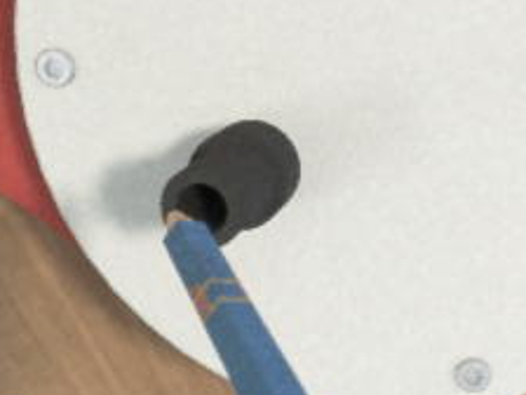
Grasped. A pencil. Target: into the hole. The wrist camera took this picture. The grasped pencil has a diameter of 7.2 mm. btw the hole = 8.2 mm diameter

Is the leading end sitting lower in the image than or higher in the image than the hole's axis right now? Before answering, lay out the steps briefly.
Leading end at (170, 210), hole at (201, 209)
Gap along the axis ≈ 14.5 mm
Pushed straight in, it lands at (194, 193)
Its miss has a component of 16.4 px up in the image
Scale that way ≈ 6.42 px/mm
Offset = 16.4 / 6.42 = 2.6 mm
=> Higher
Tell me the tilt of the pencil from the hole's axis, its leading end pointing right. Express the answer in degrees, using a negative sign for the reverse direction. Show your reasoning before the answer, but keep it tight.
Leading end at (170, 210)
50 mm back along its center line: (230, 320)
If it were straight, that would be at (60, 292)
The difference has a component of 157.5 px right
At about 8.58 px/mm, that's 157.5 / 8.58 = 18.4 mm
Its tail end leans asin(18.4 / 50) = 22° that way, so its leading end points left
=> -22
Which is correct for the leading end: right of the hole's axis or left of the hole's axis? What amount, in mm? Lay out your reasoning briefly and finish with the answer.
Leading end at (170, 210), hole at (201, 209)
Gap along the axis ≈ 14.5 mm
Pushed straight in, it lands at (194, 193)
Its miss has a component of 5.9 px left
Scale that way ≈ 6.38 px/mm
Offset = 5.9 / 6.38 = 0.9 mm
=> 0.9 mm left
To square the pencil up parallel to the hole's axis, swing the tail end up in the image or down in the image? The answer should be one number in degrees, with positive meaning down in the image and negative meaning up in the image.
-5
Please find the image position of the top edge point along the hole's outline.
(199, 183)
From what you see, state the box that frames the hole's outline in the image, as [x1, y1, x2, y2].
[175, 183, 227, 235]
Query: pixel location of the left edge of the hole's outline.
(175, 209)
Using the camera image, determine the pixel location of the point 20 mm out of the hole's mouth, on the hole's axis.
(169, 235)
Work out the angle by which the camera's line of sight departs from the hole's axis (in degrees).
17
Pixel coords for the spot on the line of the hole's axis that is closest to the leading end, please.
(178, 227)
